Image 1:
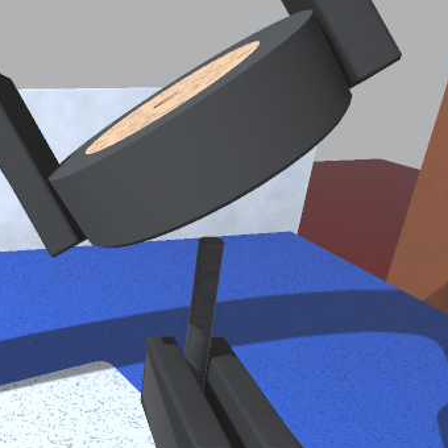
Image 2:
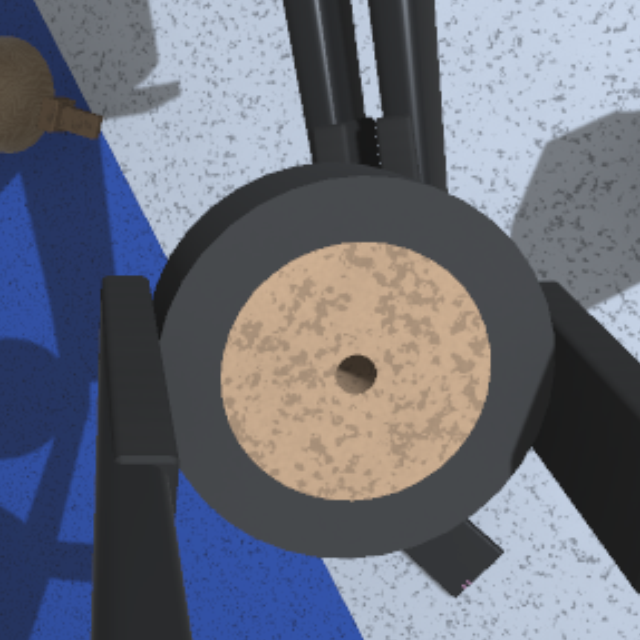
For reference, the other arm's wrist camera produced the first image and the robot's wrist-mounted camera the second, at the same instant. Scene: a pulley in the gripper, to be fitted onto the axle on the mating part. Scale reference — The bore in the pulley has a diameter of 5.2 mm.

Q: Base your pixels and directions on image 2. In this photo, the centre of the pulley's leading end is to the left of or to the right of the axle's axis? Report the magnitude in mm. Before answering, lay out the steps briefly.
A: Leading end at (323, 338), axle at (332, 328)
Gap along the axis ≈ 13.9 mm
Pushed straight on, it lands at (353, 310)
Its miss has a component of 19.8 px to the right
Scale that way ≈ 6.49 px/mm
Offset = 19.8 / 6.49 = 3.1 mm
=> right, 3.1 mm
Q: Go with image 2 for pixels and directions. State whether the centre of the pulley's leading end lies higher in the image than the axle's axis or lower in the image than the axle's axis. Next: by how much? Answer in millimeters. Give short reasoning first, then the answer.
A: Leading end at (323, 338), axle at (332, 328)
Gap along the axis ≈ 13.9 mm
Pushed straight on, it lands at (353, 310)
Its miss has a component of 21.6 px toward the top of the picture
Scale that way ≈ 6.14 px/mm
Offset = 21.6 / 6.14 = 3.5 mm
=> higher, 3.5 mm
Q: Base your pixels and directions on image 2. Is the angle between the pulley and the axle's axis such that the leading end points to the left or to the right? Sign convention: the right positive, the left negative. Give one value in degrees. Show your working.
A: Leading end at (323, 338)
10 mm back along its center line: (344, 361)
If it were straight, that would be at (297, 360)
The difference has a component of 43.2 px to the right
At about 7.61 px/mm, that's 43.2 / 7.61 = 5.7 mm
Its back end leans asin(5.7 / 10) = 35° that way, so its leading end points to the left
=> -35
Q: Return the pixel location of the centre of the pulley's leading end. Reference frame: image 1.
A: (206, 170)
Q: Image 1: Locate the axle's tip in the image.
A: (211, 239)
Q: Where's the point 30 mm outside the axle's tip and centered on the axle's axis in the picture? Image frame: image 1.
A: (233, 77)
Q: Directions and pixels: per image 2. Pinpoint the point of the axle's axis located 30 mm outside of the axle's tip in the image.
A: (256, 396)
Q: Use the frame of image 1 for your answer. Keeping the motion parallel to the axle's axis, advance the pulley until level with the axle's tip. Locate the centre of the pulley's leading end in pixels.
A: (197, 243)
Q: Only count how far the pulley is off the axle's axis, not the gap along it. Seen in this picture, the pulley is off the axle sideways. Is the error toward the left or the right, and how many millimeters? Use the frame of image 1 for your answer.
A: Toward the left, 2.6 mm
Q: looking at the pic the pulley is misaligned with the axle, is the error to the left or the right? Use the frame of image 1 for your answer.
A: to the left
